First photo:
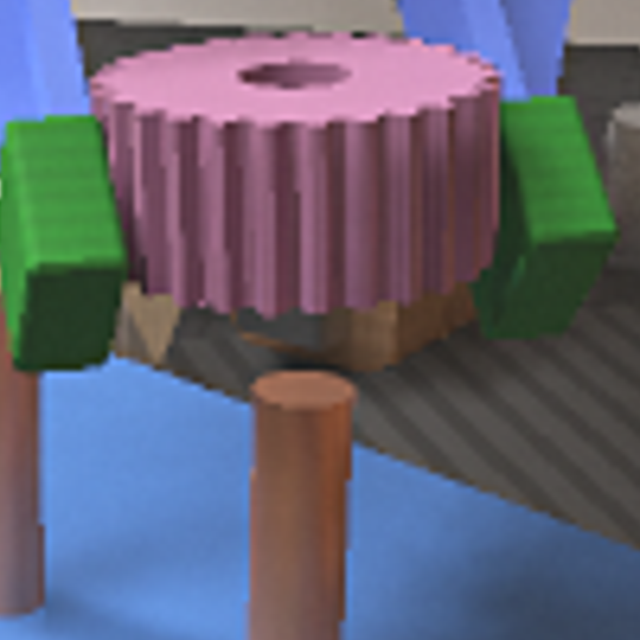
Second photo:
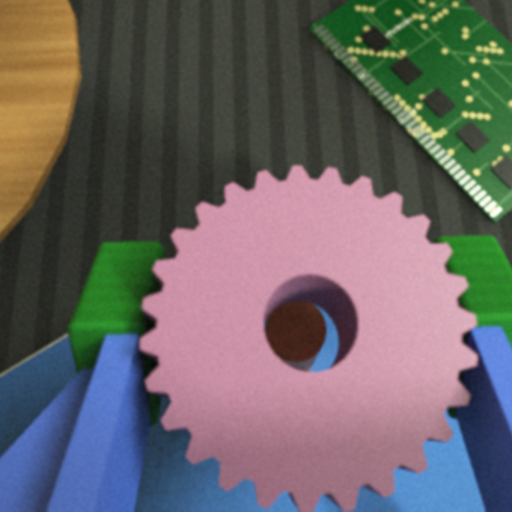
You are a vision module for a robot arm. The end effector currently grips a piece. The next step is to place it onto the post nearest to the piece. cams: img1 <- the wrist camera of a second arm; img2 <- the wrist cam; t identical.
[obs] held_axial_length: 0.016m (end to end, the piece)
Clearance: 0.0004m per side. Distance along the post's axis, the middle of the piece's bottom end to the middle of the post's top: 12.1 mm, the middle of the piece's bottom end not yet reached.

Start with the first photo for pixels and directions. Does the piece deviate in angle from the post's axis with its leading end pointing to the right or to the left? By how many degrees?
Right, 3°
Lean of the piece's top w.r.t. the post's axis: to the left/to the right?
Left
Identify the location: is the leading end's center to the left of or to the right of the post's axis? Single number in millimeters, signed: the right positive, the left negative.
-0.9
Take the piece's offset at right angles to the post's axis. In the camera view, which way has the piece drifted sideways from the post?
To the left
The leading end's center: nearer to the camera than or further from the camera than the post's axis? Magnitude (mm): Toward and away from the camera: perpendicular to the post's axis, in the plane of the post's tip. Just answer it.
Further, 3.0 mm
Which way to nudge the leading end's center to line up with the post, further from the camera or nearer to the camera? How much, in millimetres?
Nearer, 3.0 mm
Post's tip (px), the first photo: (303, 388)
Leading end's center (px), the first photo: (298, 249)
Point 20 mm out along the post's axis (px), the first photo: (311, 172)
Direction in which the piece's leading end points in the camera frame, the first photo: [0.02, 0.92, 0.39]
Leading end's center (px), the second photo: (299, 340)
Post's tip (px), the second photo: (295, 329)
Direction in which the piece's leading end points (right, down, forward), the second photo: [-0.06, 0.40, 0.91]
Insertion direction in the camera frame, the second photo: [-0.01, 0.40, 0.91]
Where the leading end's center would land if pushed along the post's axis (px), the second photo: (296, 352)
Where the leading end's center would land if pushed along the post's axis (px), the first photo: (294, 376)
